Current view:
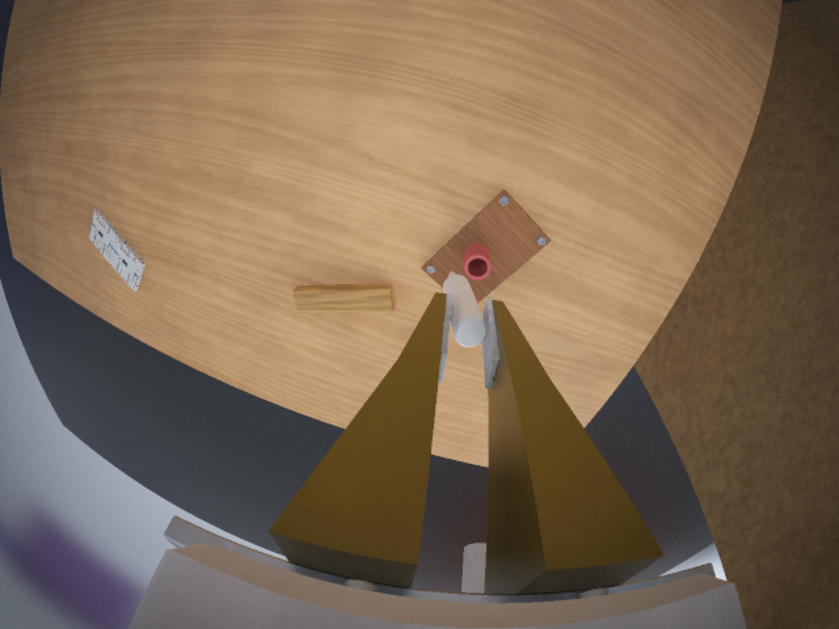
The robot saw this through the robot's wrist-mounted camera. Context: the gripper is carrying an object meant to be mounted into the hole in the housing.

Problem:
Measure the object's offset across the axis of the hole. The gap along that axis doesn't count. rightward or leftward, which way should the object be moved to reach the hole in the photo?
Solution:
rightward
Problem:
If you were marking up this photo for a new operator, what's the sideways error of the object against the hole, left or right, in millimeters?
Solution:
Left, 15.6 mm
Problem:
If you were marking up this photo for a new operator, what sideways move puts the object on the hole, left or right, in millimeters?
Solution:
Right, 15.6 mm
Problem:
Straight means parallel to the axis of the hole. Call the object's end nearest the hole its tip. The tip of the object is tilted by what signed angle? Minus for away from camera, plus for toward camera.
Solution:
-3°
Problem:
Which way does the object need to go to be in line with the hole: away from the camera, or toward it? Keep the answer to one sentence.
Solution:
It needs to go away from the camera.
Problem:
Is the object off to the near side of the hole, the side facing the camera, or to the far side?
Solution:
near
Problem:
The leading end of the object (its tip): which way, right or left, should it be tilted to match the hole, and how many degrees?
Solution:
Right, 9°
